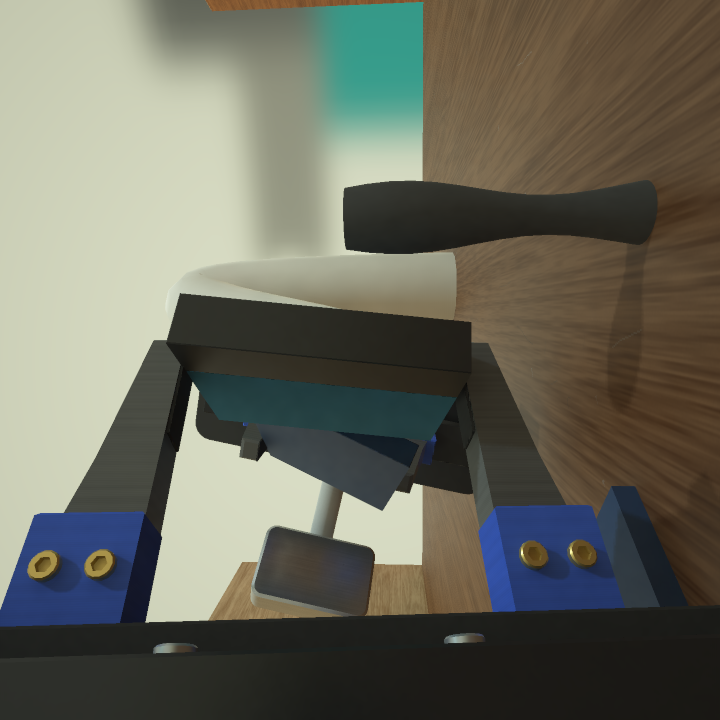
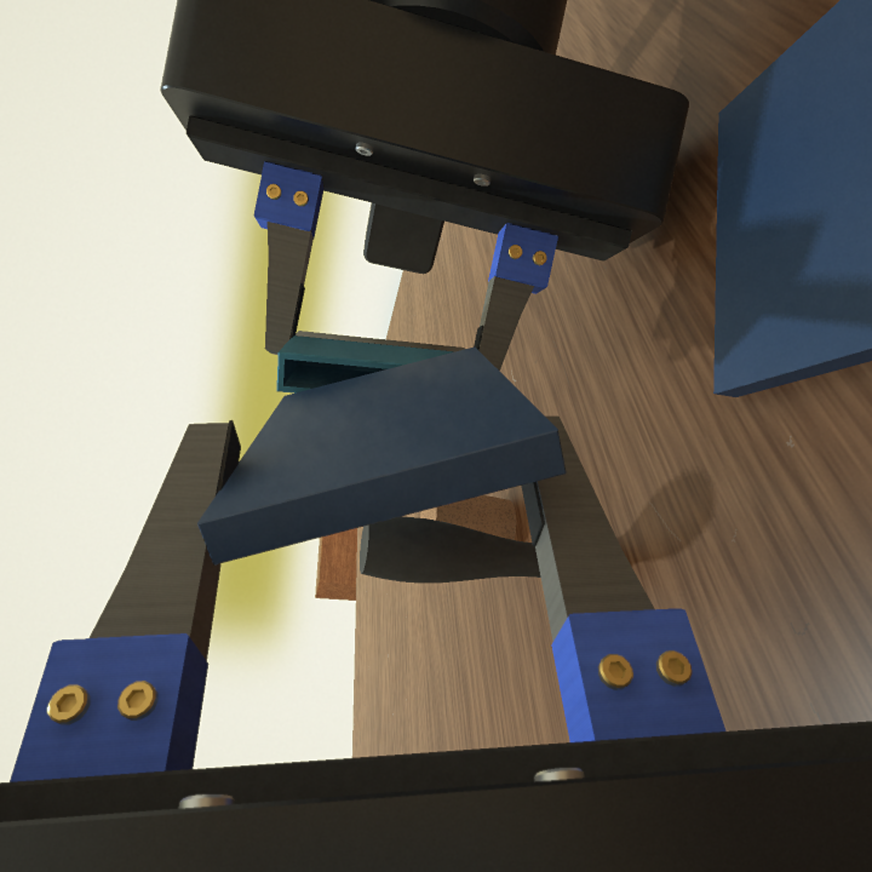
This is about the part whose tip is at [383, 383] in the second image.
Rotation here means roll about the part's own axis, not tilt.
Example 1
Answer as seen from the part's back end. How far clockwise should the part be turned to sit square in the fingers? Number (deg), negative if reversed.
13.9
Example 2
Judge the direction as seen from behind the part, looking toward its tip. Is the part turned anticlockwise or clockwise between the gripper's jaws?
Anticlockwise
